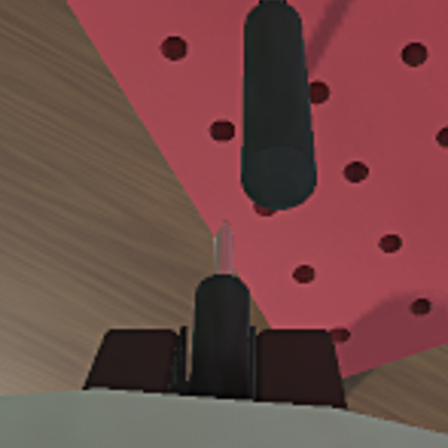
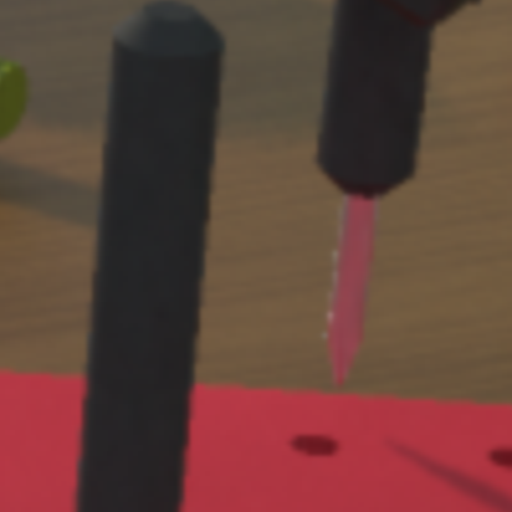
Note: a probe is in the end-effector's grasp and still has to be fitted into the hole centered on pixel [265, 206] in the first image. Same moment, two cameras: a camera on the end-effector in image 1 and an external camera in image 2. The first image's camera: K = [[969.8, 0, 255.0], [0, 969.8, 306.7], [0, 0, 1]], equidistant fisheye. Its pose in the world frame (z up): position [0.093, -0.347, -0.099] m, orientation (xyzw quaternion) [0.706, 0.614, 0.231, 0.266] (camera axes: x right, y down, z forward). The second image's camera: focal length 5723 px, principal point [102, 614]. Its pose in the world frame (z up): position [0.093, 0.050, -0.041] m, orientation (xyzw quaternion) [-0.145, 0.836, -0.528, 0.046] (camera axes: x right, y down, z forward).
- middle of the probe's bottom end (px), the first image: [225, 220]
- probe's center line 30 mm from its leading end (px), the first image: [220, 344]
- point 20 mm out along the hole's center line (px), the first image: [267, 284]
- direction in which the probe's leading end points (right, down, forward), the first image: [0.00, -0.64, 0.77]
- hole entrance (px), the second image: [314, 445]
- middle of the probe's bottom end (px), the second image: [338, 386]
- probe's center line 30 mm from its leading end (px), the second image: [381, 39]
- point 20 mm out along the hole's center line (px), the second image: [338, 213]
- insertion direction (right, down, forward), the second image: [-0.08, 0.90, 0.44]
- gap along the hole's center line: 3 mm
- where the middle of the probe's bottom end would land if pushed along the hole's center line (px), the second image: [335, 414]
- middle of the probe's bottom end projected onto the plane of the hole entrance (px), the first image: [226, 211]

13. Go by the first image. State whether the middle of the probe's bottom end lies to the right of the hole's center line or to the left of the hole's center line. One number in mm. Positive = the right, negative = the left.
-7

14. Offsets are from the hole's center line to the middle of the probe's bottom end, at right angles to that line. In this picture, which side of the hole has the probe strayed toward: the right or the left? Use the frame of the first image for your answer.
It has strayed toward the left.

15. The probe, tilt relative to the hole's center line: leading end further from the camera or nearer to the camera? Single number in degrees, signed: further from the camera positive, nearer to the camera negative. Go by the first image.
1

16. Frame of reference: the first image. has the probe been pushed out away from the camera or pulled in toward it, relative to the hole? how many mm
pushed out away from the camera, 1 mm

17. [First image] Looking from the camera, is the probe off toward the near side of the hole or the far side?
Far side

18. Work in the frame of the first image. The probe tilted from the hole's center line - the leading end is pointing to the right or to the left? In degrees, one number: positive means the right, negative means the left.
0
